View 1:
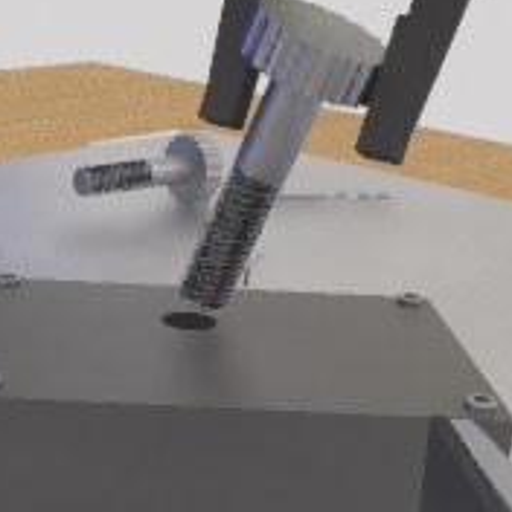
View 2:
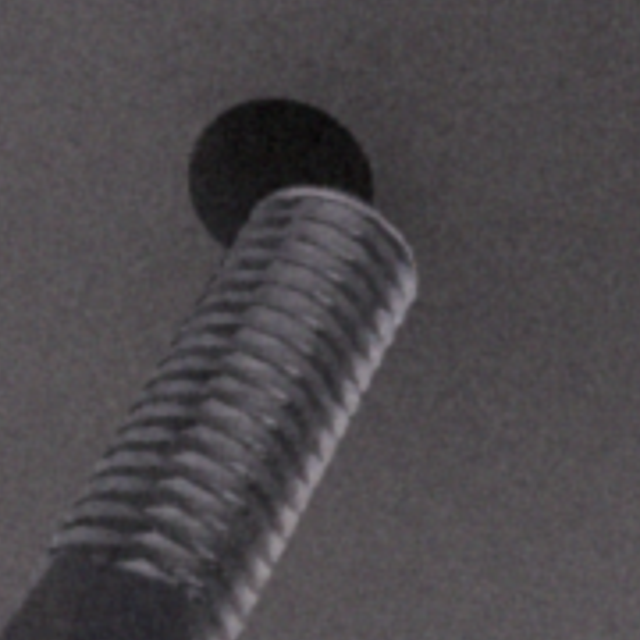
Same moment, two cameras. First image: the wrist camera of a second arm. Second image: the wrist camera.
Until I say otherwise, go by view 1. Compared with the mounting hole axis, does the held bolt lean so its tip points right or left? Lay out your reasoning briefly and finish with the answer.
Tip at (200, 298)
50 mm back along its center line: (295, 93)
If it were straight, that would be at (221, 65)
The difference has a component of 75.7 px right
At about 4.97 px/mm, that's 75.7 / 4.97 = 15.2 mm
Its back end leans asin(15.2 / 50) = 18° that way, so its tip points left
Answer: Left
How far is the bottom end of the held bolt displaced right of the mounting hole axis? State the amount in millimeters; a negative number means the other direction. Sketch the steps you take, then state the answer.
Tip at (200, 298), mounting hole at (189, 321)
Gap along the axis ≈ 4.0 mm
Pushed straight in, it lands at (199, 315)
Its miss has a component of 9.6 px right
Scale that way ≈ 4.53 px/mm
Offset = 9.6 / 4.53 = 2.1 mm
Answer: 2.1
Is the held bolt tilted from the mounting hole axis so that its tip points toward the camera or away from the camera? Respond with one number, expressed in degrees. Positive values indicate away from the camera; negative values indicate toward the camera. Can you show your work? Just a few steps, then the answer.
If it were straight, the held bolt would be seen about 73° from end-on
It's seen about 63° from end-on
Its back end leans 73 - 63 = 10° toward the camera, so its tip points away from the camera
Answer: 10
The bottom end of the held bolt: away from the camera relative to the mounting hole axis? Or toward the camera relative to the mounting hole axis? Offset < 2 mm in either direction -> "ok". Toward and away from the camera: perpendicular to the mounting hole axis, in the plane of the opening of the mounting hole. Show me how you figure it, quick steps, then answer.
View 1: tip at (200, 298), mounting hole at (189, 321)
View 2: tip at (334, 251), mounting hole at (279, 186)
Let g be the gap along the axis, d the offset away from view 1's camera, and s the offset to the right in view 1
s ≈ 2.1 mm
In view 1 it looks 5.2 mm out along the axis: 0.95 g + 0.32 d = 5.2
In view 2 it looks 5.0 mm across the axis (right is positive): 0.93 d + 0.37 s = 5.0
Solving: g = 3.9 mm, d = 4.5 mm
Answer: Away
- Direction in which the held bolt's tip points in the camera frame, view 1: [-0.33, 0.74, 0.58]
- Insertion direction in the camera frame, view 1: [-0.05, 0.90, 0.44]
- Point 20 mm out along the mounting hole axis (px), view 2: (204, 332)
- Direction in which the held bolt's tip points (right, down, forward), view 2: [0.46, -0.70, 0.54]
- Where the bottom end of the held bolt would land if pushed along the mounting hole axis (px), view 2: (346, 224)
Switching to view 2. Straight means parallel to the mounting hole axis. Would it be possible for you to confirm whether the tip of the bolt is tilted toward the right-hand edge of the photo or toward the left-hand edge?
It is tilted toward the right-hand edge.
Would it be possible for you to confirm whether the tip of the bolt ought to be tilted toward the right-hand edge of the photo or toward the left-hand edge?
It ought to be tilted toward the left-hand edge.
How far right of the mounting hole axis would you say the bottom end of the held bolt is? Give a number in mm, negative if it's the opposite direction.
5.0
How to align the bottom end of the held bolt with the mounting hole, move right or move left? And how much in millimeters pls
Left, 5.0 mm
